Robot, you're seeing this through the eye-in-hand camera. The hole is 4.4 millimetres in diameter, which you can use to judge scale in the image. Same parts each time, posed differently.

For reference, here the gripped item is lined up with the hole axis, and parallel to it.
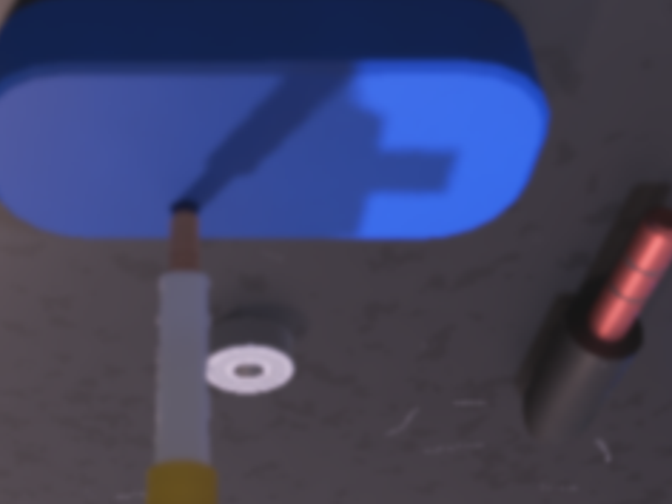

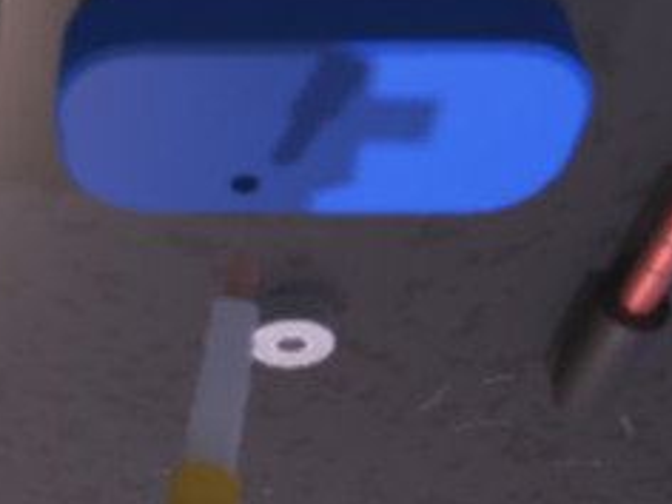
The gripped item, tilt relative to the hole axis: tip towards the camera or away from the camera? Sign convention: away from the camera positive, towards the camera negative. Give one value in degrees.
10
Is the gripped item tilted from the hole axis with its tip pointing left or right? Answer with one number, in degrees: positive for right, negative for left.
8

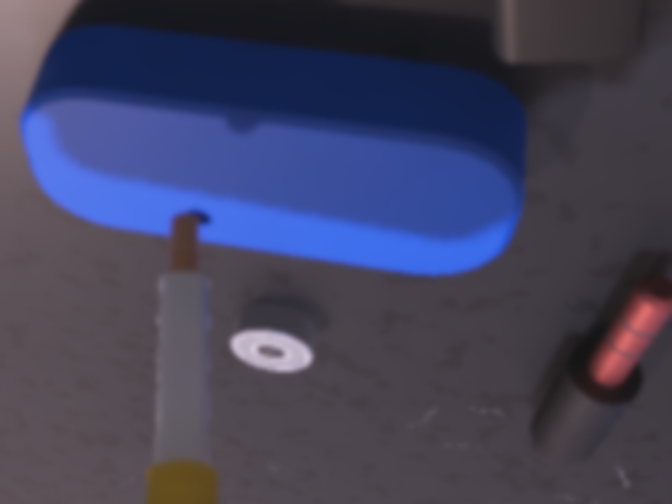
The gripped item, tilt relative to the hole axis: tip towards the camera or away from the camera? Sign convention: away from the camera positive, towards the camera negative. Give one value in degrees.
7
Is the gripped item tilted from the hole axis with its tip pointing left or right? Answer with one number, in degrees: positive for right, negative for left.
-11

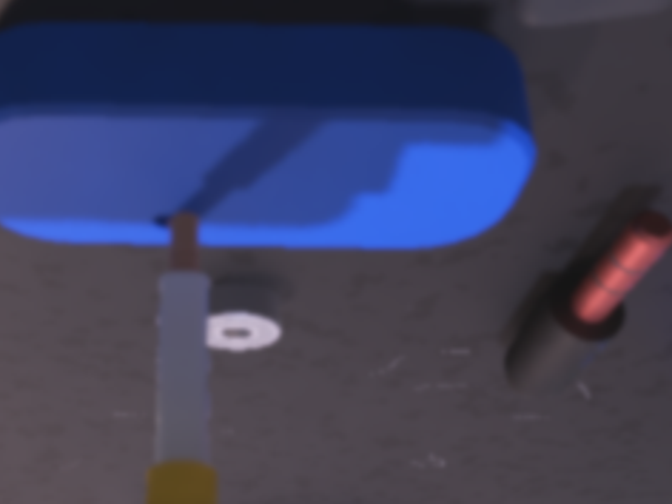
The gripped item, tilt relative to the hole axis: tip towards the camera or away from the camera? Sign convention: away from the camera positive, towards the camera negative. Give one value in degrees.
10
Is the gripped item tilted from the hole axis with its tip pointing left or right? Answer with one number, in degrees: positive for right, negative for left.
-1

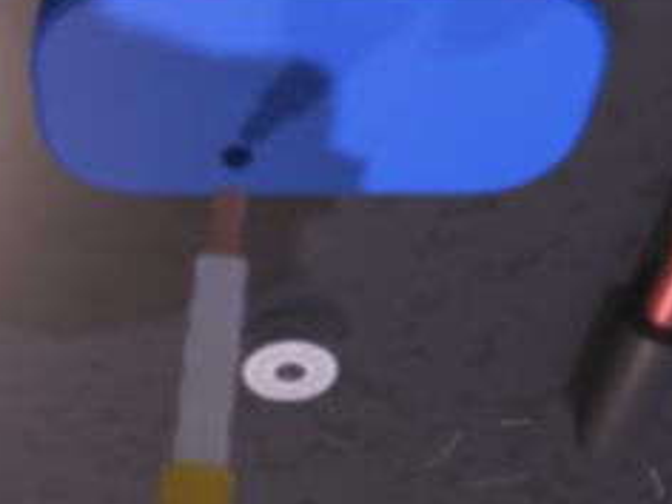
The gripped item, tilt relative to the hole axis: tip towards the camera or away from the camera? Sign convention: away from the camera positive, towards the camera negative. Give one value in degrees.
-16
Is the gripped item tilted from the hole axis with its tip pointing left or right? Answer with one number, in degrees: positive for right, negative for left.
7

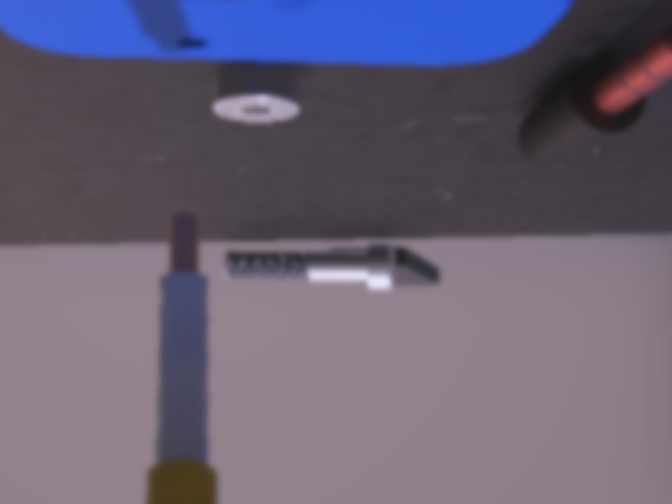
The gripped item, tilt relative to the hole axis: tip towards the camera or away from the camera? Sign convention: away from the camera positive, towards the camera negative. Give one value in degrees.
28
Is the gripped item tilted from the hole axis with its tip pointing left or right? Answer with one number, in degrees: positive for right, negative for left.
-1

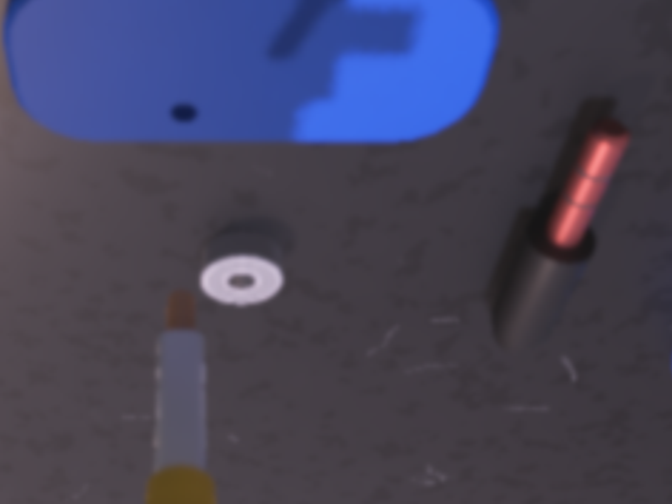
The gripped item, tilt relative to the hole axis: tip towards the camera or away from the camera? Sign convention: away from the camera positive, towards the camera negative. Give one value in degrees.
20
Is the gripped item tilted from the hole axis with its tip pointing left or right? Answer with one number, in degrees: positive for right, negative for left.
0
